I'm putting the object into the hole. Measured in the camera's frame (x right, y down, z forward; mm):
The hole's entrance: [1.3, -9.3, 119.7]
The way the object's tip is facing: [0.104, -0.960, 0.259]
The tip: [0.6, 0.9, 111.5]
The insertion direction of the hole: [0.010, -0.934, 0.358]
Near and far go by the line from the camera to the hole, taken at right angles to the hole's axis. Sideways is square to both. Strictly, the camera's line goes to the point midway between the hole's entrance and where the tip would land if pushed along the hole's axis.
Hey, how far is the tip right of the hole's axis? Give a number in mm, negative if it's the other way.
-0.6

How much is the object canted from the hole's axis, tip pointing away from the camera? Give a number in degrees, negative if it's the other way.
-6

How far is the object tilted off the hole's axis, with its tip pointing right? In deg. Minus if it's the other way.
5

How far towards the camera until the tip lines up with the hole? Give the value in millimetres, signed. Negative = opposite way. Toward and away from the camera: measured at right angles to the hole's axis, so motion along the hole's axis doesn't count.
-4.0
